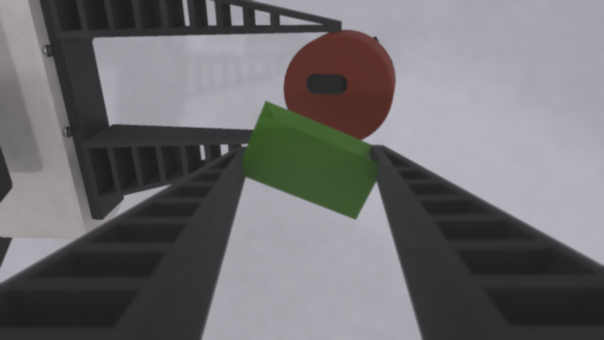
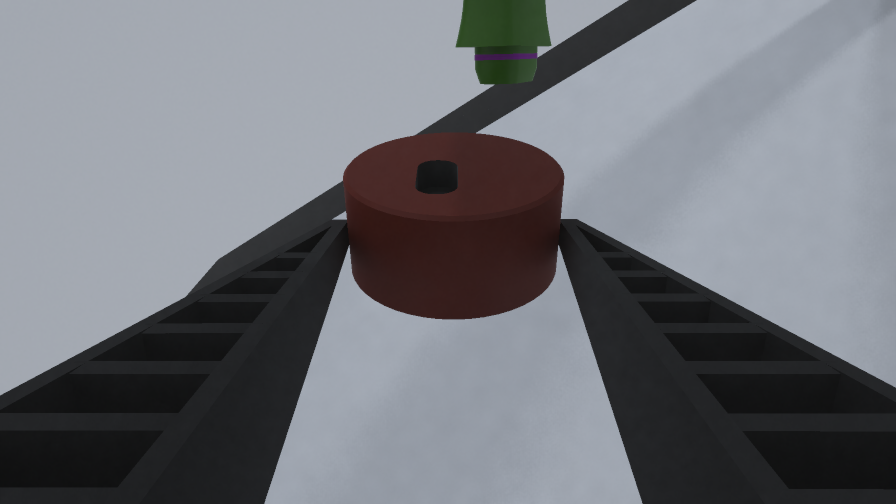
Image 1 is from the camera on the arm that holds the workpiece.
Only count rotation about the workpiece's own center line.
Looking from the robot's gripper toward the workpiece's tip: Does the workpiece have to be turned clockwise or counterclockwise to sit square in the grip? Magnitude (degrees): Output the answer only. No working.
counterclockwise, 24°
